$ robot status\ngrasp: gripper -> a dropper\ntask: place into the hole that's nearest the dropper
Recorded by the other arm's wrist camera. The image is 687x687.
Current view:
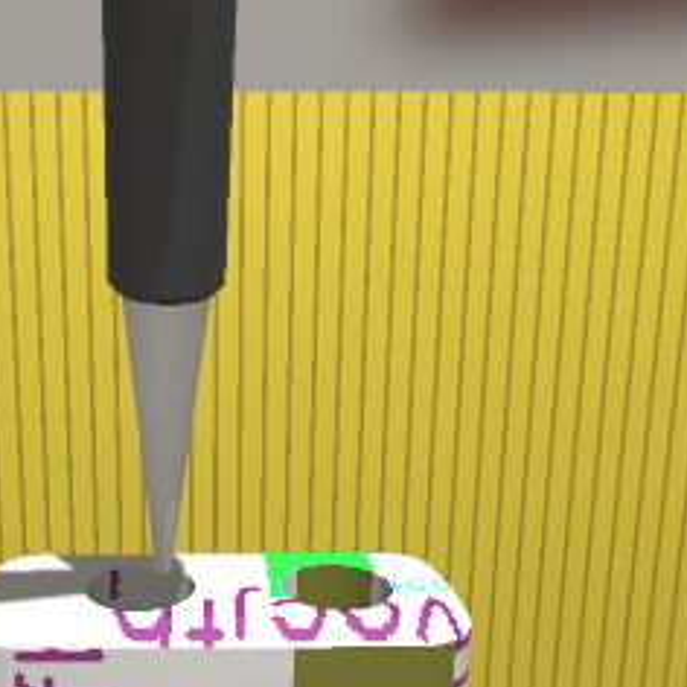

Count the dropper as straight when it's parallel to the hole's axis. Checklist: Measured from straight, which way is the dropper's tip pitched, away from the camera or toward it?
The tip is pitched 11° away from the camera.
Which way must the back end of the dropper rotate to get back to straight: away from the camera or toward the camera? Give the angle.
Away from the camera, 11°
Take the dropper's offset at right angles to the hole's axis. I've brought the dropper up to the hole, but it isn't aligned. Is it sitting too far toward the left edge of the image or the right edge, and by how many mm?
The right edge, 2.5 mm
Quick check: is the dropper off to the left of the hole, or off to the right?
It's off to the right.
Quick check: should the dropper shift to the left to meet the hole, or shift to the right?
It should shift to the left.
